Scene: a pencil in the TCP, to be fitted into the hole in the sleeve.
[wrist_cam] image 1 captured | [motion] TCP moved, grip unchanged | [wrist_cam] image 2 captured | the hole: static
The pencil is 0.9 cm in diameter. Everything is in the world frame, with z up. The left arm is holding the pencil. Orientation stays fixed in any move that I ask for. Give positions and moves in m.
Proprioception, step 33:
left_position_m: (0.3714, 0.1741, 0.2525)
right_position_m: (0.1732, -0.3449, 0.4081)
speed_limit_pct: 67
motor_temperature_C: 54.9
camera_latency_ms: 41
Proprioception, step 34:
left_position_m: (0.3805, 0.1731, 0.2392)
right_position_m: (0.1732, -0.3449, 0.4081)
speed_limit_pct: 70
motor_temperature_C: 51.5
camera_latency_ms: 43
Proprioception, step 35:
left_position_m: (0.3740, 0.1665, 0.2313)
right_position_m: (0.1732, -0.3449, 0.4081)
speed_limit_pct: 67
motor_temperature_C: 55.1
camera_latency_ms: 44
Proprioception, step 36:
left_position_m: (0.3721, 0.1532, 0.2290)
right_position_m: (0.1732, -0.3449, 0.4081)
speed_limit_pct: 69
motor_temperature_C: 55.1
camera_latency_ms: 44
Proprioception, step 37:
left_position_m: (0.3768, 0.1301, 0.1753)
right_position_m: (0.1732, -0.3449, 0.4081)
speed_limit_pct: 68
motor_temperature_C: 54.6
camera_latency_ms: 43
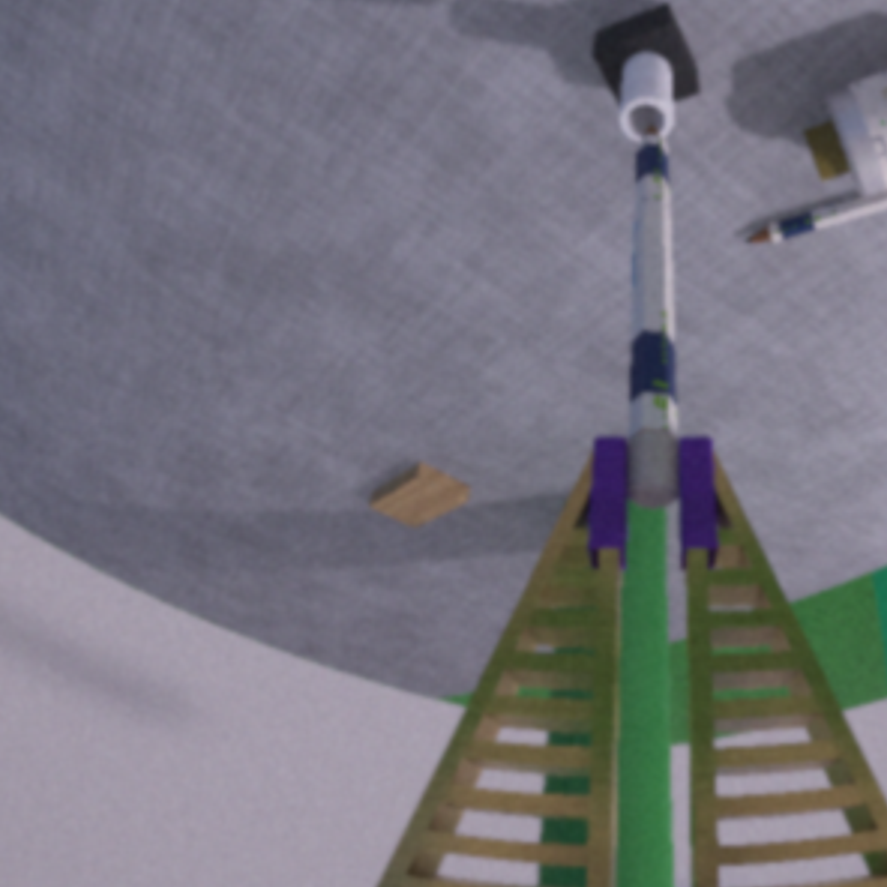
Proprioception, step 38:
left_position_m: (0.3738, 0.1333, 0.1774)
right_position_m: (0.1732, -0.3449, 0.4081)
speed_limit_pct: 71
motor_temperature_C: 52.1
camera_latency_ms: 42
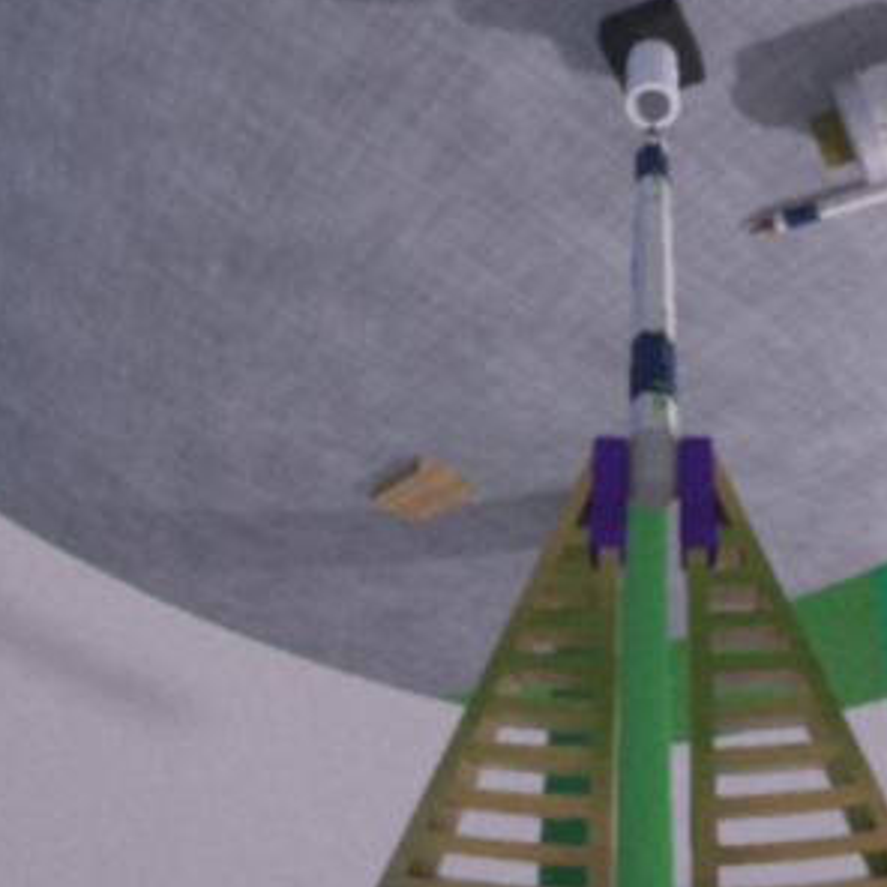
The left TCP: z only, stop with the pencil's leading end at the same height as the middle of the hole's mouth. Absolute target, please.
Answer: (0.3738, 0.1333, 0.1674)

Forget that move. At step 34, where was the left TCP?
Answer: (0.3805, 0.1731, 0.2392)

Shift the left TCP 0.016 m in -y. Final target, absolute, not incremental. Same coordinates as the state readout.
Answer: (0.3738, 0.1173, 0.1774)

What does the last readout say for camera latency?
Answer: 42 ms
